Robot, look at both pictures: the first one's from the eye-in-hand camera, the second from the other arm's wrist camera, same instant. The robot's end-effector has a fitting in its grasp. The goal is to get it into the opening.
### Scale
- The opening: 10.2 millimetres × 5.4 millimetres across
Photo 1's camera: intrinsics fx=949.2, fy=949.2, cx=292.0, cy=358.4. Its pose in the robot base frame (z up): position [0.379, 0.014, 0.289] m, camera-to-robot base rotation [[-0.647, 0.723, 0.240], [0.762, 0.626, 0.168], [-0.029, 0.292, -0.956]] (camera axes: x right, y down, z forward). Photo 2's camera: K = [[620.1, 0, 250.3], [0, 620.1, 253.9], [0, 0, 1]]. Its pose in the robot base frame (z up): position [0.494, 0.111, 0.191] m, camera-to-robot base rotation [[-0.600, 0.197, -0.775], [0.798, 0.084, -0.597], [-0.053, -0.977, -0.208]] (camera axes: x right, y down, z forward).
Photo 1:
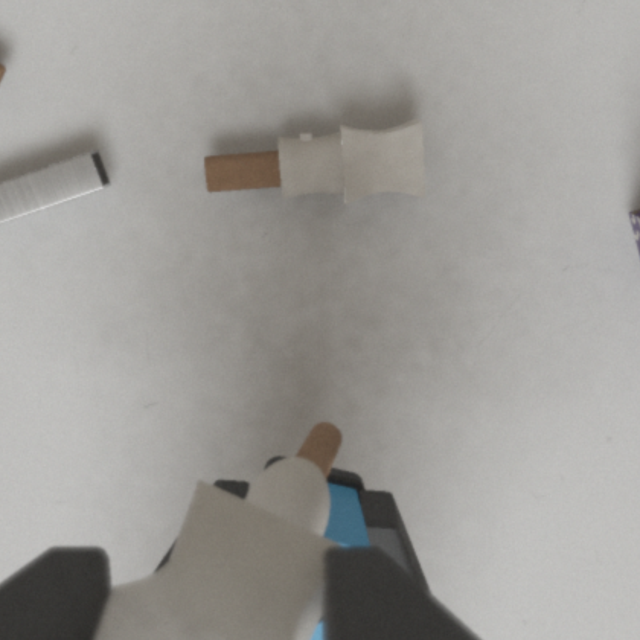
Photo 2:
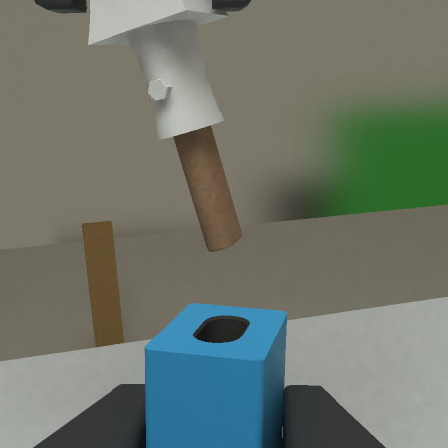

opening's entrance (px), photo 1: [310, 596]
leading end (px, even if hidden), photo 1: [320, 451]
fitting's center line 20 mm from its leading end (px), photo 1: [282, 520]
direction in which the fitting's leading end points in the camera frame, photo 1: [0.25, -0.30, 0.92]
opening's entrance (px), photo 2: [222, 328]
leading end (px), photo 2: [225, 243]
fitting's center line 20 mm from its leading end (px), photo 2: [190, 125]
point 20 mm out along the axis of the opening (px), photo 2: [224, 171]
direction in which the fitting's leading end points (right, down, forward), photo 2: [0.27, 0.93, 0.23]
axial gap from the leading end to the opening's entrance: 5.8 mm
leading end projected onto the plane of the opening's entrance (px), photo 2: [225, 276]
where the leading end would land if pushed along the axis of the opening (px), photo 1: [317, 434]
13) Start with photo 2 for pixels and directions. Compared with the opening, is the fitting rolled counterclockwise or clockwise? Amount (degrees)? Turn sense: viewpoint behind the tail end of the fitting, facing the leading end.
5° clockwise
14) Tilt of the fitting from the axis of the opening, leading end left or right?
right
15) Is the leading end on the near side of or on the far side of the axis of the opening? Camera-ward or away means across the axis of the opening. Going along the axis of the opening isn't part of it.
far side
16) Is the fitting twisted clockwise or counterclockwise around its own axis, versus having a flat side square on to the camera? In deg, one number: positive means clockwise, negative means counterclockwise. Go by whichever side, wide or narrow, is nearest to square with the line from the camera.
23
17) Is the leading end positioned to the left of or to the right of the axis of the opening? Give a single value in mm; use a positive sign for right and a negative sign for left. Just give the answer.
0.3
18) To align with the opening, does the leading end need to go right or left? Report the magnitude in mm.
0.3 mm left
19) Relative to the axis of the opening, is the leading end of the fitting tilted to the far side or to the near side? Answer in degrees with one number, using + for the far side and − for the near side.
1
